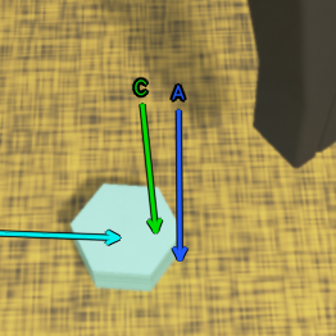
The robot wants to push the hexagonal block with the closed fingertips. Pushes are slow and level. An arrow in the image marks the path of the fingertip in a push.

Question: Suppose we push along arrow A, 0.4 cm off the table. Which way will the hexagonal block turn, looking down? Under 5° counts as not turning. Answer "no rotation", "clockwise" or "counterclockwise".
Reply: clockwise
